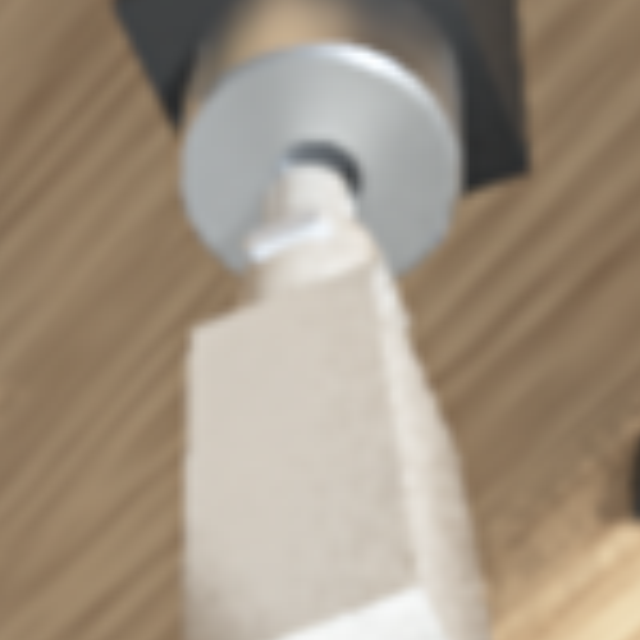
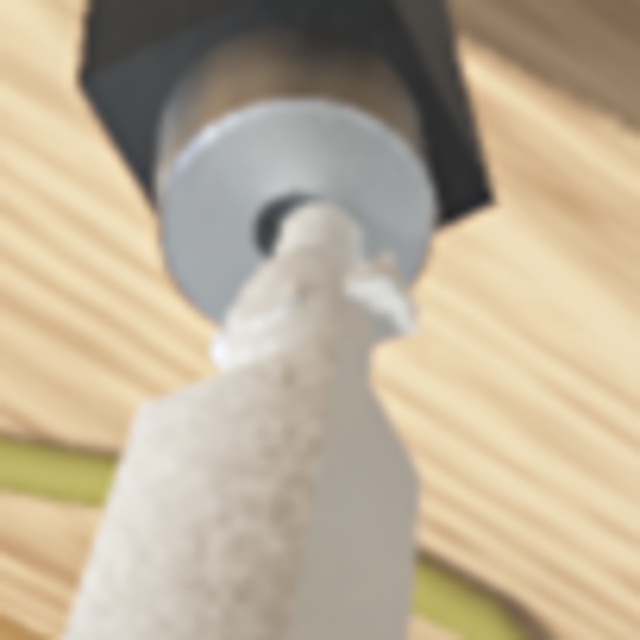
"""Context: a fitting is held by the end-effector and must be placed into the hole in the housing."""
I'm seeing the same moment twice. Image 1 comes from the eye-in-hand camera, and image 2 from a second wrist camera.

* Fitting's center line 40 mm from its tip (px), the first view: [337, 525]
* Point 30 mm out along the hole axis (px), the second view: [317, 503]
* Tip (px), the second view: [321, 241]
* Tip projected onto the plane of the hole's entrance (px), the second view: [320, 237]
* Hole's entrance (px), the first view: [317, 179]
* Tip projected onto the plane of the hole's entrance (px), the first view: [308, 200]
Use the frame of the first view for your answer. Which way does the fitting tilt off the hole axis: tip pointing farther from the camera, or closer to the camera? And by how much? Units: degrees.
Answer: Farther, 7°
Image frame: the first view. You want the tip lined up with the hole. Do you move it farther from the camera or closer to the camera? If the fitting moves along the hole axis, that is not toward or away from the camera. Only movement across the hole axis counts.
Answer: Closer
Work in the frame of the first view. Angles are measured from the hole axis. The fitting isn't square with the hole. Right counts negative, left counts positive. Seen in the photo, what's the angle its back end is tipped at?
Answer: -4°
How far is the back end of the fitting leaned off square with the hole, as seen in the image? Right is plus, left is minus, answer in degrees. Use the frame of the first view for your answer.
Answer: 4°
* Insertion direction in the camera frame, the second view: [-0.01, -0.52, 0.85]
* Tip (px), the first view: [308, 204]
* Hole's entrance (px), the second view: [296, 231]
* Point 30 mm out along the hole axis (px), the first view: [291, 458]
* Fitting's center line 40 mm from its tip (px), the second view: [252, 584]
